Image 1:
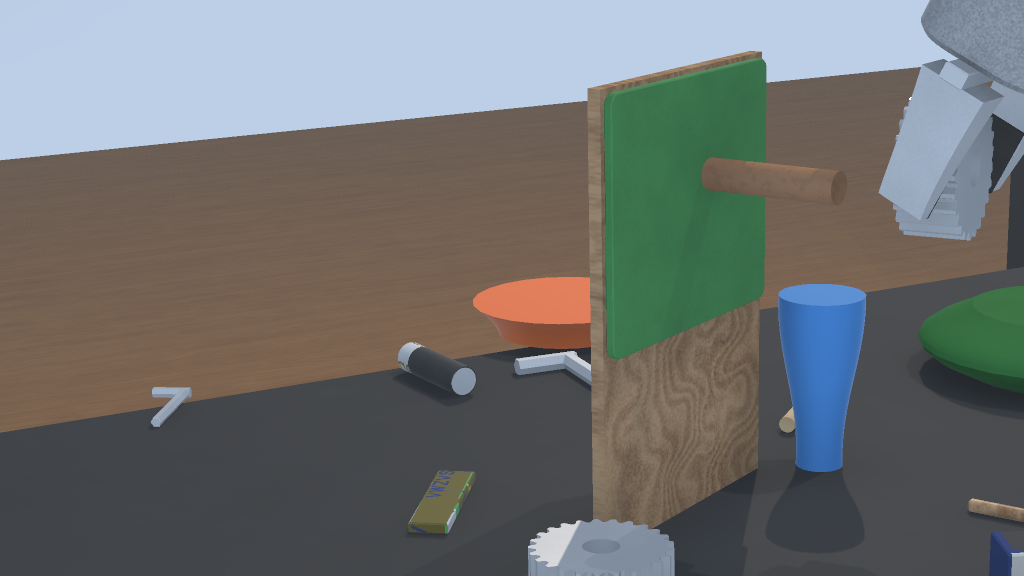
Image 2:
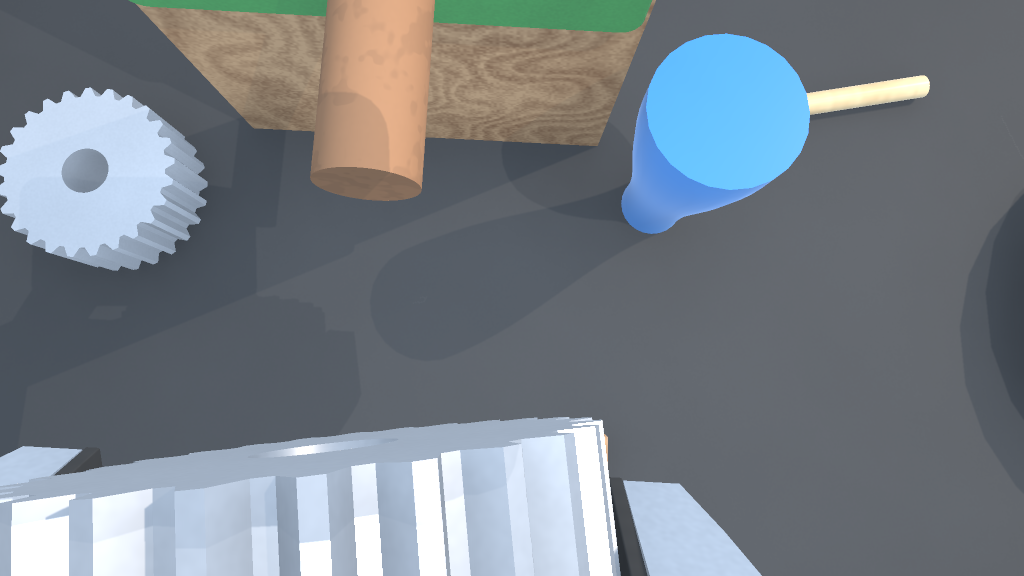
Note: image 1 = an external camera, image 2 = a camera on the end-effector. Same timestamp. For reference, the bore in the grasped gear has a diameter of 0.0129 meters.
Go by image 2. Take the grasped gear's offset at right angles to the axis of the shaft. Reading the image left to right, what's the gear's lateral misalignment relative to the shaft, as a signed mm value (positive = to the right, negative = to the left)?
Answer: -1.8 mm

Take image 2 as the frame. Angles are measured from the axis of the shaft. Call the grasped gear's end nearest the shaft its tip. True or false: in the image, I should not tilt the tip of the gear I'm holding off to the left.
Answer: True

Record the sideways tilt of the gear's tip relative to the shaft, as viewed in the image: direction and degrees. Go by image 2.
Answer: Left, 8.1°

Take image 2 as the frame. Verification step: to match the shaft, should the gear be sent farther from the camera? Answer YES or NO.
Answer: YES

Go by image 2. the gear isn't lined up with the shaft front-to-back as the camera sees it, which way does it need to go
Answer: back, away from the camera

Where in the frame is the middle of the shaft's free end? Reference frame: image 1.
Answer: (839, 188)

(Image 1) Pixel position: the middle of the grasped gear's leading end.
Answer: (913, 163)

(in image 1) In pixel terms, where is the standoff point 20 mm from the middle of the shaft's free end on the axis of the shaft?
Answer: (891, 194)

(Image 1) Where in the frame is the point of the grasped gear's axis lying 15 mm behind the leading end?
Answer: (956, 166)

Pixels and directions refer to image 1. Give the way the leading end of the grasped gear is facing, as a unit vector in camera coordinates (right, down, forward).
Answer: [-0.88, -0.10, 0.47]

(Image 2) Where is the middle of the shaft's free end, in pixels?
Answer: (366, 185)

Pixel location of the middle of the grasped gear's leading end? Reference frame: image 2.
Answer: (325, 447)

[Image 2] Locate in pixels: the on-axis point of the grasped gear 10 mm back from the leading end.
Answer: (331, 565)

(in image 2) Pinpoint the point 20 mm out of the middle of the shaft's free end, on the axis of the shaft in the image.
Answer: (351, 364)

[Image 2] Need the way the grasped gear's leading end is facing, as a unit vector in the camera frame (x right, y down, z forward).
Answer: [-0.10, -0.98, 0.15]

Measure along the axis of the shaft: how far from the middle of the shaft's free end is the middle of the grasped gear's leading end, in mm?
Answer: 27.7 mm

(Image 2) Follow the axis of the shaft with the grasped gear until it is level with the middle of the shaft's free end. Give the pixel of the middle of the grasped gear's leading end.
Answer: (351, 149)

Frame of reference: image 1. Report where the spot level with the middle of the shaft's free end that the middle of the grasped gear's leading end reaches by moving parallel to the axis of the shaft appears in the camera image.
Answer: (840, 156)

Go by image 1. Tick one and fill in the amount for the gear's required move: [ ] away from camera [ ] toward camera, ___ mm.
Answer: Away from camera, 1.6 mm

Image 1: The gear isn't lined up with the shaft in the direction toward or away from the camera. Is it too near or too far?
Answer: Too near
